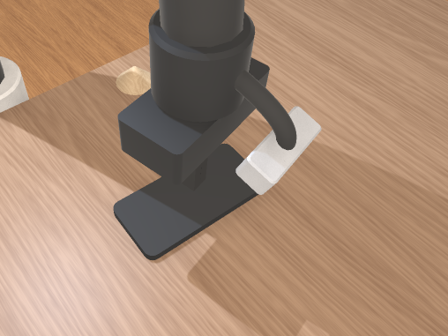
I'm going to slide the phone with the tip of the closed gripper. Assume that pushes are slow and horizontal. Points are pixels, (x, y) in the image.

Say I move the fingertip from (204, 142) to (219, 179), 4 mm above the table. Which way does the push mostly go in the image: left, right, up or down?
down

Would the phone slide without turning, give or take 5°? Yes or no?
No
